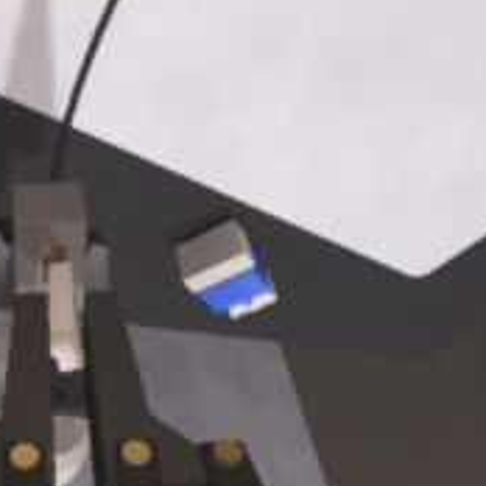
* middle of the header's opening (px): (54, 265)
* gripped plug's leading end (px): (63, 279)
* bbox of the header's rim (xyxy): [42, 246, 65, 283]
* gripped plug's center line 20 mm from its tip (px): (67, 336)
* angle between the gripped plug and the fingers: 4°
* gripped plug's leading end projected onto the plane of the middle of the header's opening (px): (62, 269)
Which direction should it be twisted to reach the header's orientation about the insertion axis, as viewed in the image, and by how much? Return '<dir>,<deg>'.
clockwise,11
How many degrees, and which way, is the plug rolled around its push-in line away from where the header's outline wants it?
11° counterclockwise.
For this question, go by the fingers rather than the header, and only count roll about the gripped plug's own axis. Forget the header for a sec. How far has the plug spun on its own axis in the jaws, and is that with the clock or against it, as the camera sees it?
11 degrees against the clock
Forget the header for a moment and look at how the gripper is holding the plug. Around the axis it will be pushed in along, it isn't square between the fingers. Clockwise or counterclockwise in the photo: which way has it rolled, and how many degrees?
counterclockwise, 11 degrees
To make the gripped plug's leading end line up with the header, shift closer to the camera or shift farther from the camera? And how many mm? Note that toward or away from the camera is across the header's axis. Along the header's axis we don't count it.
closer, 1.8 mm
